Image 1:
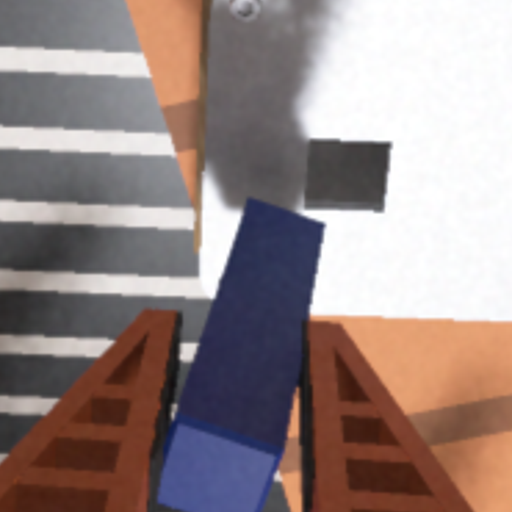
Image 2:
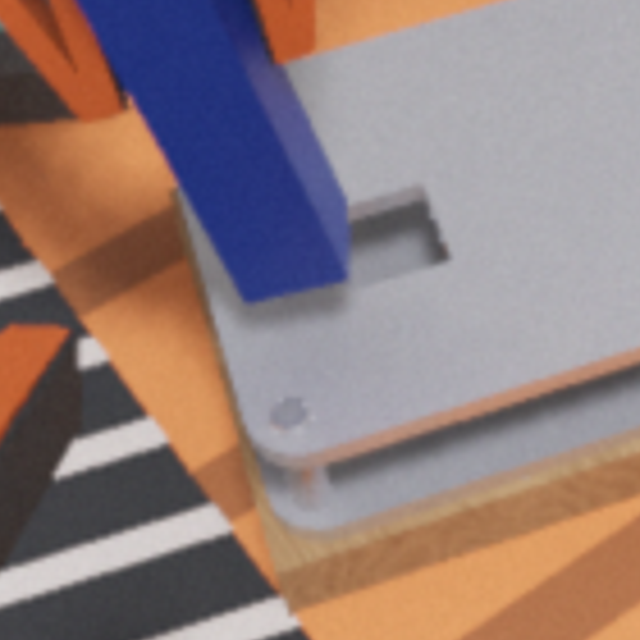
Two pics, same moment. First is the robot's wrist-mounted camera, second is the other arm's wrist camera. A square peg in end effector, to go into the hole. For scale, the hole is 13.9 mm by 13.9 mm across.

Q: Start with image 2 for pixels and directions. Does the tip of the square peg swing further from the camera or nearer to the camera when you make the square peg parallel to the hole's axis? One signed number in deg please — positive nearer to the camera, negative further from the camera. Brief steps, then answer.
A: Tip at (299, 255)
30 mm back along its center line: (215, 91)
If it were straight, that would be at (258, 94)
The difference has a component of 15.0 px further from the camera
At about 6.35 px/mm, that's 15.0 / 6.35 = 2.4 mm
Its back end leans asin(2.4 / 30) = 5° that way, so its tip points nearer to the camera
Answer: -5
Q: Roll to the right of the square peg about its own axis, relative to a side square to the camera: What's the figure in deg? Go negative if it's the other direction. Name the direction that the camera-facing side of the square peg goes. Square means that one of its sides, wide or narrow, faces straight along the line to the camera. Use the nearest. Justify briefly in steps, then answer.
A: Across its tip, its midline runs from (254, 266) to (344, 245)
Square to the camera, that would run from (256, 277) to (341, 233)
So it's rolled about 20° to the left
Answer: -20
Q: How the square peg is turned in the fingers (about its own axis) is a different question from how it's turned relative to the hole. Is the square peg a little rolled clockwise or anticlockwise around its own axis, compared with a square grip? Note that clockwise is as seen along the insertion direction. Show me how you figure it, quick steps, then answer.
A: Across its tip, its midline runs from (254, 266) to (344, 245)
Square in the fingers, that would run from (255, 274) to (343, 237)
So it's rolled about 13° clockwise
Answer: Clockwise
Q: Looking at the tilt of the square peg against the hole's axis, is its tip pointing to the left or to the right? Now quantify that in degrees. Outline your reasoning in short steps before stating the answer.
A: Tip at (299, 255)
30 mm back along its center line: (215, 91)
If it were straight, that would be at (258, 94)
The difference has a component of 42.5 px to the left
At about 8.87 px/mm, that's 42.5 / 8.87 = 4.8 mm
Its back end leans asin(4.8 / 30) = 9° that way, so its tip points to the right
Answer: Right, 9 degrees
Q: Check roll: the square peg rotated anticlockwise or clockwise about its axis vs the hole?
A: Clockwise
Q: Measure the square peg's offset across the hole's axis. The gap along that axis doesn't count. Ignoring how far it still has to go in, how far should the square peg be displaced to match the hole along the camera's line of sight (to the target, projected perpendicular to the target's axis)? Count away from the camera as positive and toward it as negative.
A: +8.1 mm
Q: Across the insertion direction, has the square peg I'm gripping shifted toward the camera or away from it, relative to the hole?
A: It has shifted toward the camera.
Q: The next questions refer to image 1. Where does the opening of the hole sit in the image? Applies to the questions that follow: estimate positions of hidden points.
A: (347, 175)
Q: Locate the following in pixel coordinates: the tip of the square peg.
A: (275, 241)
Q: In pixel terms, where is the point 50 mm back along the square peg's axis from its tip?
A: (227, 425)
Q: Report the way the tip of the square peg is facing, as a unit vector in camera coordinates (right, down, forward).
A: [0.16, -0.38, 0.91]
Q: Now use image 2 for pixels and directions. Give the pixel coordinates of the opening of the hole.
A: (386, 236)
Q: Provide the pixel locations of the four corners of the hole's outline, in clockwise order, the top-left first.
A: (322, 213), (422, 183), (452, 260), (349, 292)
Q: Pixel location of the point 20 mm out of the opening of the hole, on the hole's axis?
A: (366, 136)
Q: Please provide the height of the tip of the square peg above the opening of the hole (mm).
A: 10.2 mm
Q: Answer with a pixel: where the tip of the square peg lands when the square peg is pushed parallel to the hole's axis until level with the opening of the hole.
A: (311, 304)
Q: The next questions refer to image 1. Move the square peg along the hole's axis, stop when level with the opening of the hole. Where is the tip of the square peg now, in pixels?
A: (274, 209)
